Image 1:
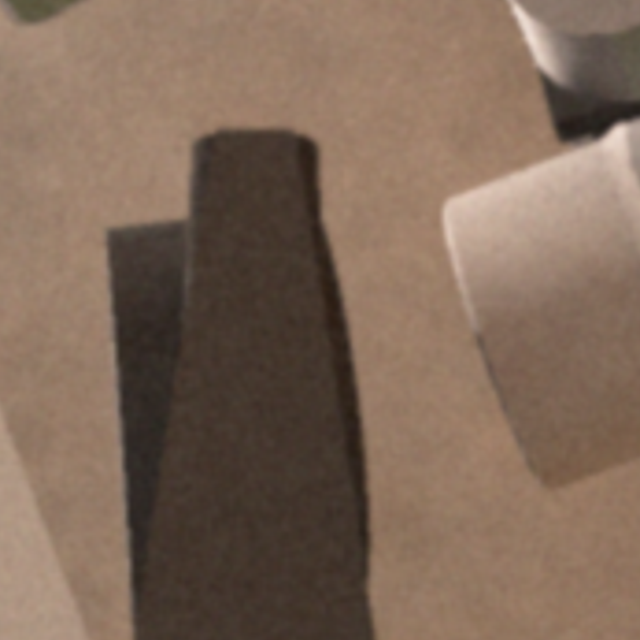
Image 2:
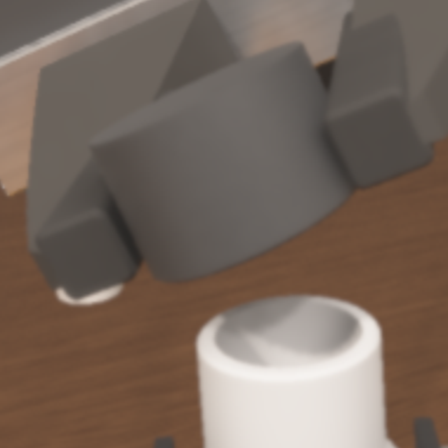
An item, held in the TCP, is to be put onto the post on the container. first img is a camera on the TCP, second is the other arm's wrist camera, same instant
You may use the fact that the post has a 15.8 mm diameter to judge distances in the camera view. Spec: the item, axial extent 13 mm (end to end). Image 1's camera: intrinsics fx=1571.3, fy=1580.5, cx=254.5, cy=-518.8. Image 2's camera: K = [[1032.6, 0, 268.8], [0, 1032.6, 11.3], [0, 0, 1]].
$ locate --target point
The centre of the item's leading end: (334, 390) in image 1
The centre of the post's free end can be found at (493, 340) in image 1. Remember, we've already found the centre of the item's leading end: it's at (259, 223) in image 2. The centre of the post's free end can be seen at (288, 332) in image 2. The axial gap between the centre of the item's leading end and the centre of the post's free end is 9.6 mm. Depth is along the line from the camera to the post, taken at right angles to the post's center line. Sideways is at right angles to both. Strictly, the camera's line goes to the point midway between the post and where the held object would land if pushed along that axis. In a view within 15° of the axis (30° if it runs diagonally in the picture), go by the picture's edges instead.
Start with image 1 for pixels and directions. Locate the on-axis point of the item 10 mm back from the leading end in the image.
(164, 415)

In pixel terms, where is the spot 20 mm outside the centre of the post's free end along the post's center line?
(183, 458)

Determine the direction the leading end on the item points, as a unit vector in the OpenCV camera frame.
[0.99, -0.06, 0.14]

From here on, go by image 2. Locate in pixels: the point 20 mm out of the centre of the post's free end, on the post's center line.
(273, 107)

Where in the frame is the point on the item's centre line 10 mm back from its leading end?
(209, 119)

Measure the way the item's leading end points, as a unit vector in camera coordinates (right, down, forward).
[0.43, 0.90, 0.05]

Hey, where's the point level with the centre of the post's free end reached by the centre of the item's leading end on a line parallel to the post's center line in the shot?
(266, 328)

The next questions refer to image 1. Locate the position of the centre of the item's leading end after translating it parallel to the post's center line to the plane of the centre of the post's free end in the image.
(486, 333)

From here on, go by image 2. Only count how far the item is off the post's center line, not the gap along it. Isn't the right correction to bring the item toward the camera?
Yes

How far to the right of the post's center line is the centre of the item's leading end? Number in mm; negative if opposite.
-2

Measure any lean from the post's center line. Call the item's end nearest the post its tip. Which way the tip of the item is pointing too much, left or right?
It points too much to the right.

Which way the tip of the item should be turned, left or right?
It should be turned to the left.

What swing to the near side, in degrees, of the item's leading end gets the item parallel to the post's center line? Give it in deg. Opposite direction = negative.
-5

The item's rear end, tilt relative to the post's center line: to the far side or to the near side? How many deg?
far side, 5°
